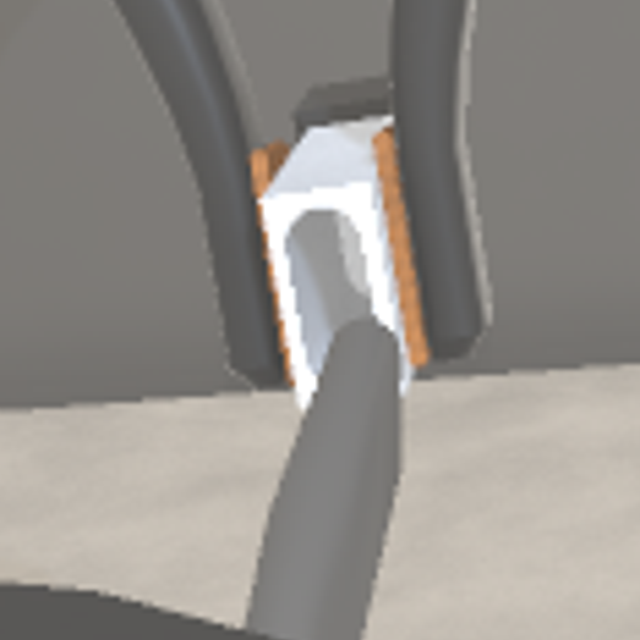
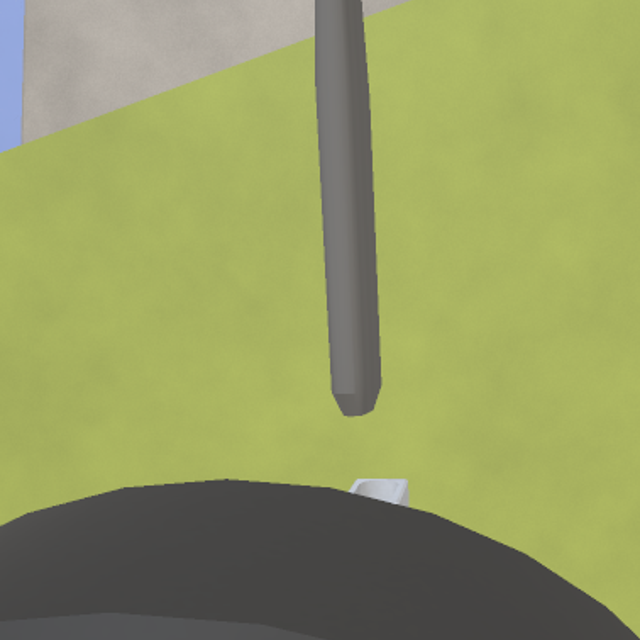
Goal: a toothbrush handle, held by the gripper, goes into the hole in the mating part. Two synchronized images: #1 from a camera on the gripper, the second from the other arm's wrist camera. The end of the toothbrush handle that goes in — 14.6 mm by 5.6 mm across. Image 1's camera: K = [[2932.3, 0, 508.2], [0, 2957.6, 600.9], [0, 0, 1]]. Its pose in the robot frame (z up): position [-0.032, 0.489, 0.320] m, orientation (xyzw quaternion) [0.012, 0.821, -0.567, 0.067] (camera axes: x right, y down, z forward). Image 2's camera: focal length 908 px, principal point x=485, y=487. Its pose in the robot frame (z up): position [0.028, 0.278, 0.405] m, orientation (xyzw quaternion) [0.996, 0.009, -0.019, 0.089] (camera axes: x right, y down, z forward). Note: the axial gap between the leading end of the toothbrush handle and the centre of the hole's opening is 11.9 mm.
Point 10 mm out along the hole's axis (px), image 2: x=374, y=429
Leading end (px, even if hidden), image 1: x=369, y=395
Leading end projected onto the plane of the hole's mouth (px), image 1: x=383, y=359
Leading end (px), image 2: x=358, y=412
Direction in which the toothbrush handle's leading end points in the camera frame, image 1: [0.03, -0.32, 0.95]

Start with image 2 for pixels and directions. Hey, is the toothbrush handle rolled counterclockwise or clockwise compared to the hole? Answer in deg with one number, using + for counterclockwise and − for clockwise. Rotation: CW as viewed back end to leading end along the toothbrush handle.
-9

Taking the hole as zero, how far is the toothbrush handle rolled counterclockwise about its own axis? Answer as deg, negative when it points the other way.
-9

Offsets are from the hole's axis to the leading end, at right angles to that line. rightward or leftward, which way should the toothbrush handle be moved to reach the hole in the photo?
rightward

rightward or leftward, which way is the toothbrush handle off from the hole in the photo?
leftward
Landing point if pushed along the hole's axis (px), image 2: x=360, y=482

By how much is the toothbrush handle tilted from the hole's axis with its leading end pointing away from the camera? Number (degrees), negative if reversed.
-1

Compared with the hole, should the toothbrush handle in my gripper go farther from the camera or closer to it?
It should go closer to the camera.
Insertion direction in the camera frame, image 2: [0.00, 0.98, 0.22]
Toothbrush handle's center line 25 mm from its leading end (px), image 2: x=351, y=258
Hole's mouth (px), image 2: x=375, y=490
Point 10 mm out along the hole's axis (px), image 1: x=320, y=326
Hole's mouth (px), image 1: x=333, y=298
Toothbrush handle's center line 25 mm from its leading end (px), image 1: x=344, y=483
